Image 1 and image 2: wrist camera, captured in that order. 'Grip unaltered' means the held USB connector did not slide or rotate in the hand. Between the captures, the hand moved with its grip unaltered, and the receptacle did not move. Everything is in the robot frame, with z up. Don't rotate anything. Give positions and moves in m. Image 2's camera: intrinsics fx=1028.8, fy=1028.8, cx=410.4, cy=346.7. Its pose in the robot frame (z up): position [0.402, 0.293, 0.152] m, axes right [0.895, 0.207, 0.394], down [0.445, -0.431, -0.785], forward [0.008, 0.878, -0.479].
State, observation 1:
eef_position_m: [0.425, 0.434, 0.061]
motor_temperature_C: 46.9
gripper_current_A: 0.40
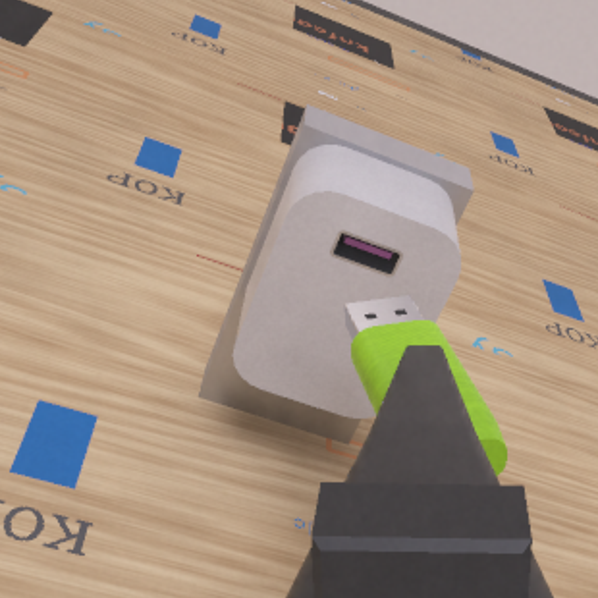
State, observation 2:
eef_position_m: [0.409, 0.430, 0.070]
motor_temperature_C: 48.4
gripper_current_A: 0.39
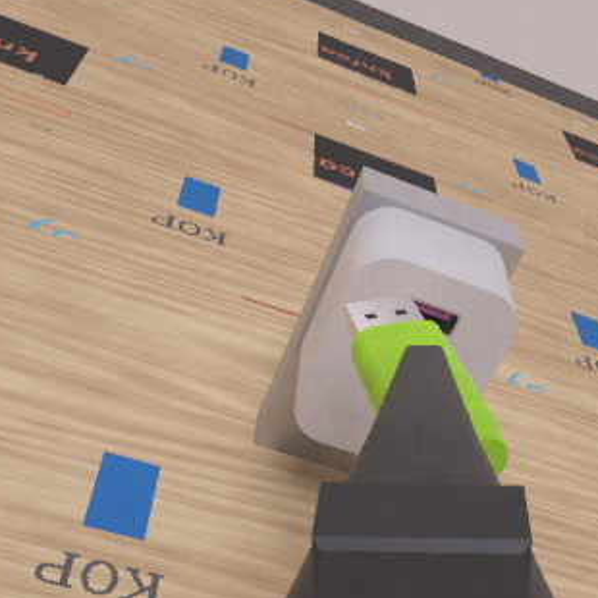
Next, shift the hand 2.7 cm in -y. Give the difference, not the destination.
[0.000, -0.027, 0.000]
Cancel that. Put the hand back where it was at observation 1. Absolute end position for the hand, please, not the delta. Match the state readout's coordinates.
[0.425, 0.434, 0.061]
